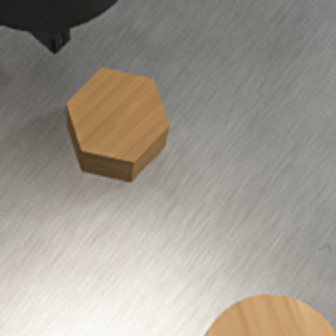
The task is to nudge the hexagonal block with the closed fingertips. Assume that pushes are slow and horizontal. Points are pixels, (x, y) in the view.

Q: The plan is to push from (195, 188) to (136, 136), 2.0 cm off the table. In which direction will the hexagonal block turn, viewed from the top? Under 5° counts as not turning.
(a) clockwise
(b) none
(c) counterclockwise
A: b
